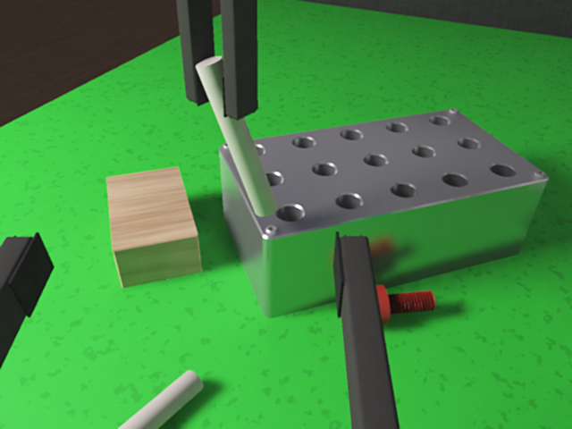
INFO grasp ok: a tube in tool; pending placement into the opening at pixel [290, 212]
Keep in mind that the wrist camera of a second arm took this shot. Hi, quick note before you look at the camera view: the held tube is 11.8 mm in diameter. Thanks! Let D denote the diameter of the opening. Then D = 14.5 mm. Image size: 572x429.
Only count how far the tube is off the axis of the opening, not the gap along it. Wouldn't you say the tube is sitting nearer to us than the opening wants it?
Yes
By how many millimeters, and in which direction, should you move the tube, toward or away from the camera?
14.4 mm away from the camera
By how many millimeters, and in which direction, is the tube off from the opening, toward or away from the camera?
14.4 mm toward the camera
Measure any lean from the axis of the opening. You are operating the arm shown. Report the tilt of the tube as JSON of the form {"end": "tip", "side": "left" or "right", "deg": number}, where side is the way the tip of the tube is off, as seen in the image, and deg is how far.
{"end": "tip", "side": "right", "deg": 18.2}
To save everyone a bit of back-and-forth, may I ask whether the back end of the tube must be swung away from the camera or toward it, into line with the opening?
Toward
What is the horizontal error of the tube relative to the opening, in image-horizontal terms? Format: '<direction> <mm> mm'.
left 12.1 mm
